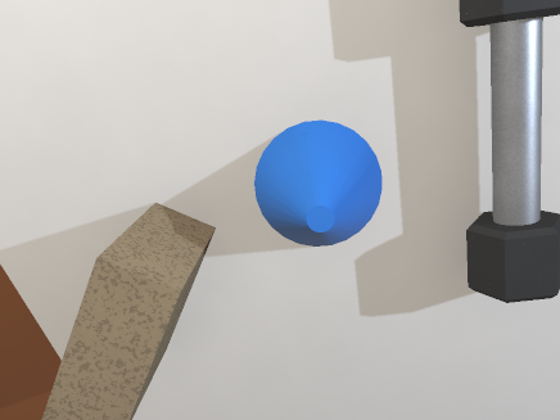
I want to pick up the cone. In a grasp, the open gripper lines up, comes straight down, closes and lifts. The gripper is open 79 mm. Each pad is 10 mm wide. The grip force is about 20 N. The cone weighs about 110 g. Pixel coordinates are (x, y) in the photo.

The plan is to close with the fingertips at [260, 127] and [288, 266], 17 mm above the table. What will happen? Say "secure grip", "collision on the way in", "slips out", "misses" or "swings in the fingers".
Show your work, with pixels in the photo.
Way in: clear.
The fingers overlap it by 24 mm from their tips.
They meet a corner or a slope.
That's too steep for friction to hold.
Answer: slips out
